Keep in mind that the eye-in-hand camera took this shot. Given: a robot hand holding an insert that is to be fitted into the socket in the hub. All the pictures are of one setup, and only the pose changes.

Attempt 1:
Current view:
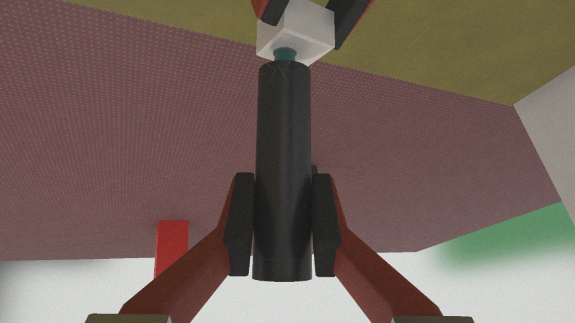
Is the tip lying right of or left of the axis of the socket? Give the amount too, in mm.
0.0 mm

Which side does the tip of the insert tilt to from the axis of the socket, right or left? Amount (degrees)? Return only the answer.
0°

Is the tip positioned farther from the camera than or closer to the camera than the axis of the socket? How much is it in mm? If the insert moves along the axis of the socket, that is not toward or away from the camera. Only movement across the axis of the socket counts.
0.2 mm farther
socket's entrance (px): (284, 53)
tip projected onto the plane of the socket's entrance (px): (284, 53)
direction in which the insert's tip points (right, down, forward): [0.01, -0.98, 0.22]

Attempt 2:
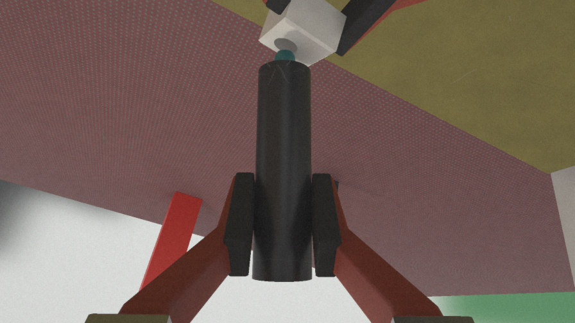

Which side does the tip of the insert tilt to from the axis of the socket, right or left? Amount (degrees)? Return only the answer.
16° left

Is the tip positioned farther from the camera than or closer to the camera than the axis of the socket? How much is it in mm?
4.1 mm farther
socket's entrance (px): (285, 45)
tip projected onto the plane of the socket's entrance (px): (285, 51)
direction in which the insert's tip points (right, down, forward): [0.01, -0.98, 0.22]

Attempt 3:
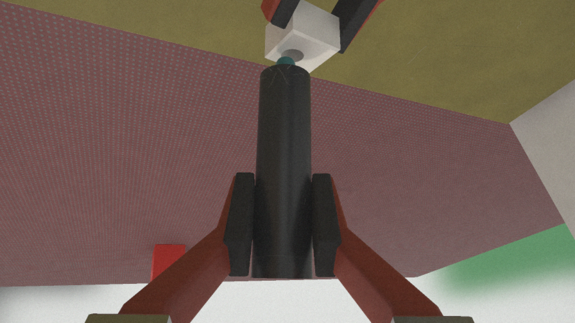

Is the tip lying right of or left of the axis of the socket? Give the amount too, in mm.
2.7 mm left

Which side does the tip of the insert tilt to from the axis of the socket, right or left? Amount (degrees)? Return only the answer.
0°

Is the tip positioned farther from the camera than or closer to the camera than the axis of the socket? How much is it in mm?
0.1 mm farther
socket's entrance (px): (292, 56)
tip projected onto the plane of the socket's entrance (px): (285, 56)
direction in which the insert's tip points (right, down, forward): [0.01, -0.95, 0.32]

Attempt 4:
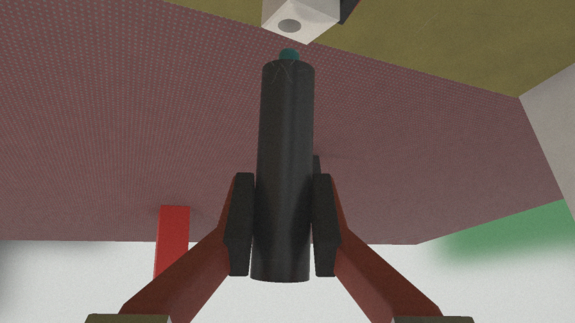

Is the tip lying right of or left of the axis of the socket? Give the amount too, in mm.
0.3 mm right

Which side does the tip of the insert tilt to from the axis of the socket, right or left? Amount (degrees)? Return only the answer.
0°

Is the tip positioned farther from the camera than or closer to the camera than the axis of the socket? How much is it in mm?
0.2 mm closer
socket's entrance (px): (289, 26)
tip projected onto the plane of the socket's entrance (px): (290, 25)
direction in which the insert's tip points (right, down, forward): [0.04, -0.98, 0.19]

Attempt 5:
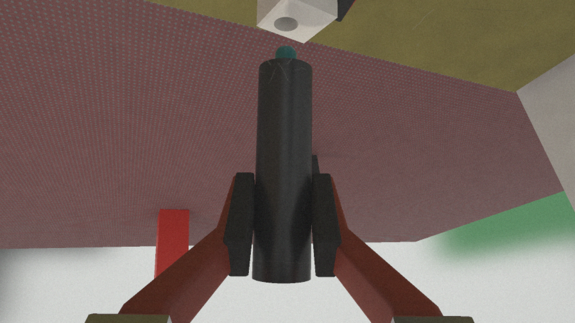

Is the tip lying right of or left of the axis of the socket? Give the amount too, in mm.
0.1 mm right

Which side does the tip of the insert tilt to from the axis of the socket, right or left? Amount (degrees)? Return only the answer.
0°

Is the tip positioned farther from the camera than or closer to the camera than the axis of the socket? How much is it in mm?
1.9 mm farther
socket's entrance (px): (286, 24)
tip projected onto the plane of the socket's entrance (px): (286, 27)
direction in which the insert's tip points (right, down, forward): [0.02, -0.99, 0.16]

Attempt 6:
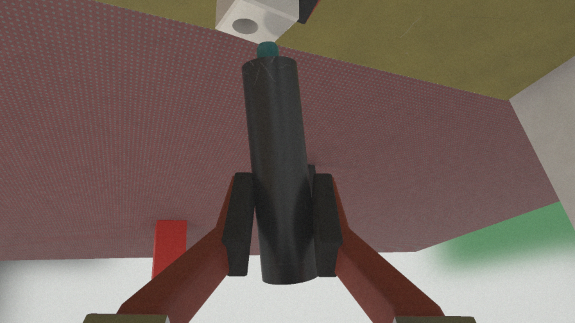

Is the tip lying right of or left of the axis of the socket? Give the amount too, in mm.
7.9 mm right

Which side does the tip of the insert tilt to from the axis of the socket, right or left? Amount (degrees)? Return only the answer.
7° left

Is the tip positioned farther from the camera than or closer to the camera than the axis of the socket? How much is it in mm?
2.7 mm farther
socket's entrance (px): (245, 26)
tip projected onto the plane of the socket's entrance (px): (267, 32)
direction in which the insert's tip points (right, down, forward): [-0.10, -0.99, 0.06]

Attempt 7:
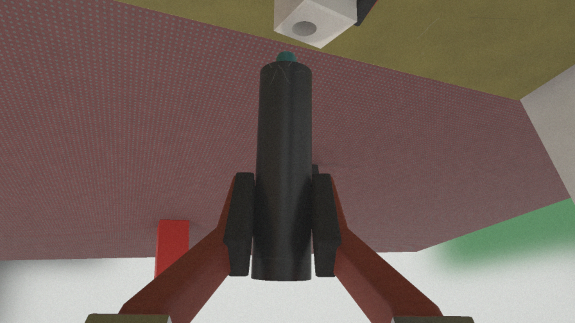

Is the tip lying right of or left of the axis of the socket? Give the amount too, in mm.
6.7 mm left

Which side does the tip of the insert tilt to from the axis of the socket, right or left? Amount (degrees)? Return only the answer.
1° right

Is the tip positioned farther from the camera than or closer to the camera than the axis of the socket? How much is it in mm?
8.4 mm farther
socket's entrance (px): (304, 28)
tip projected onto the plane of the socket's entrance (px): (286, 41)
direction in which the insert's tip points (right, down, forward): [0.02, -0.97, 0.24]

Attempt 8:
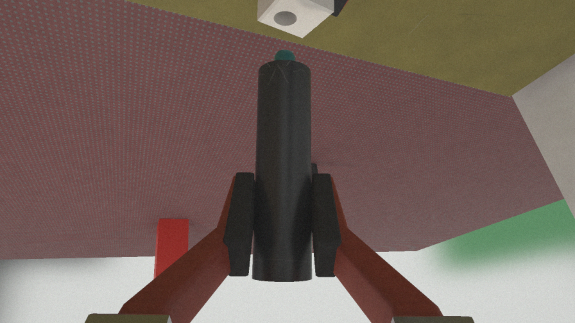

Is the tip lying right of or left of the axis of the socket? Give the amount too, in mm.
0.0 mm

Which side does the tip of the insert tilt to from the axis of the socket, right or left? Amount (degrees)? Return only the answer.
0°

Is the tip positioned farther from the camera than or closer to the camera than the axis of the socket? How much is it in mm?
0.0 mm
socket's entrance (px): (285, 18)
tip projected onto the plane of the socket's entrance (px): (285, 18)
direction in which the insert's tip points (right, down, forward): [0.01, -0.98, 0.22]
